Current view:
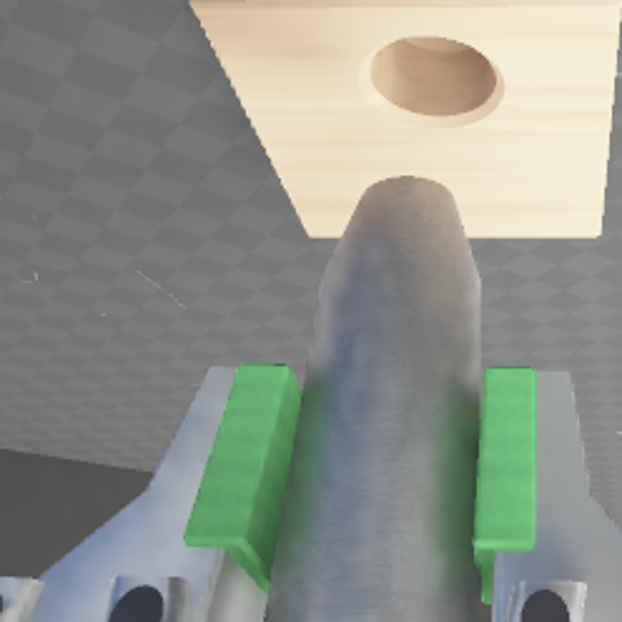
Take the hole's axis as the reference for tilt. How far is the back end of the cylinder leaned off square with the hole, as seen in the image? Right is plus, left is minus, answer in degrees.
3°
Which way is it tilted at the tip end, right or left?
left
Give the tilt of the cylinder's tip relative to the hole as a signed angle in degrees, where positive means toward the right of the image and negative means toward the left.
-3°
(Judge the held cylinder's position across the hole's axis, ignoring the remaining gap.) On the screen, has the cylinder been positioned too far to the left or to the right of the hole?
It has been positioned too far to the left.
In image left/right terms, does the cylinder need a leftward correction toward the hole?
No
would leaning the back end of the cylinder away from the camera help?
yes
